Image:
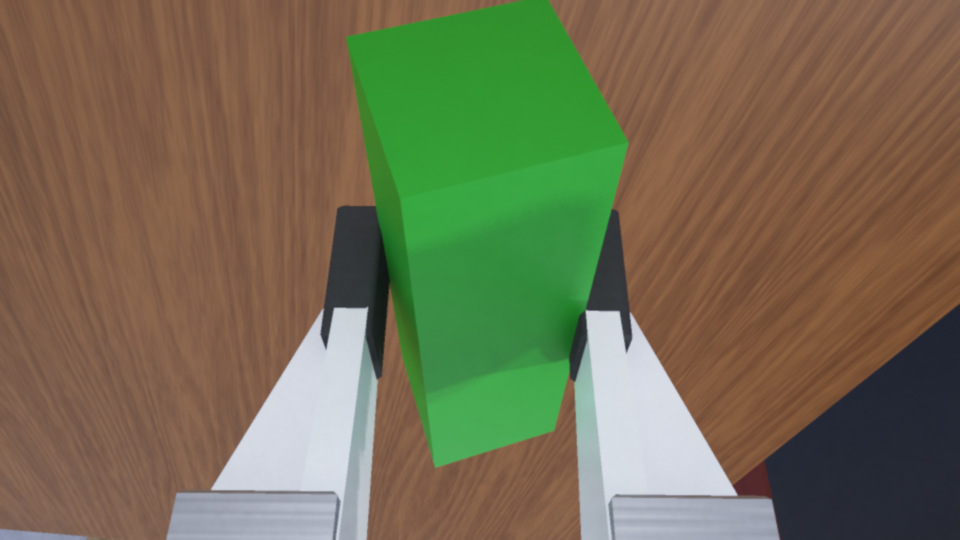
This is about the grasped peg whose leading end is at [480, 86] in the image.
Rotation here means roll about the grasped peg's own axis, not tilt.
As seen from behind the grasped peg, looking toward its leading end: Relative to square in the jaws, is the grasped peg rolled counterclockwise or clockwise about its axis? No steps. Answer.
Clockwise

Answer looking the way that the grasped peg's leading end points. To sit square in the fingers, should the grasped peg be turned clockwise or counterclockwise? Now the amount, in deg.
18 degrees counterclockwise

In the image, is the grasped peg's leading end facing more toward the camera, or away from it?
Toward

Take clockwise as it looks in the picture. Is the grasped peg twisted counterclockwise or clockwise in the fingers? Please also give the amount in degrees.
18 degrees counterclockwise
